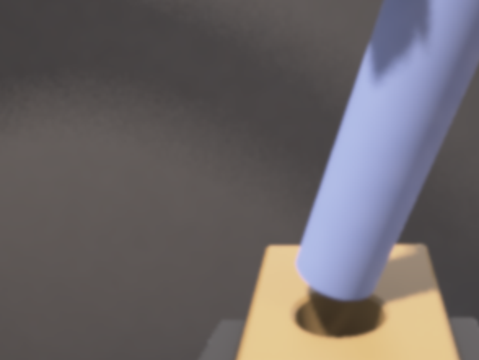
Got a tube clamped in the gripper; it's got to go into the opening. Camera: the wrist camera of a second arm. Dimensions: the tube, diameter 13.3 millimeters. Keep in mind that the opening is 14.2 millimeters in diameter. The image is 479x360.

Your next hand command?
Tilt the tube's back end 19° to the left and 10° away from the viewer, pivoting on its tip. Move the tube 5 mm toward the viewer. Then guide it straight in.

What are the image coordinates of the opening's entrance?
(339, 311)

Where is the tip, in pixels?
(336, 271)

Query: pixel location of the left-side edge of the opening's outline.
(294, 312)

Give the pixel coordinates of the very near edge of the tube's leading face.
(334, 297)

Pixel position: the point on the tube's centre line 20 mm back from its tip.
(380, 160)

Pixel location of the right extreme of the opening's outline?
(385, 310)

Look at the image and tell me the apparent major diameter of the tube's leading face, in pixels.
84

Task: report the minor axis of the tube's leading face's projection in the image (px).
47

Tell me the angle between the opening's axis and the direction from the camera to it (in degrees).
60

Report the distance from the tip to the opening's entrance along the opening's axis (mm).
5

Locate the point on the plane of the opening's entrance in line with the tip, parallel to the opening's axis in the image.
(336, 297)
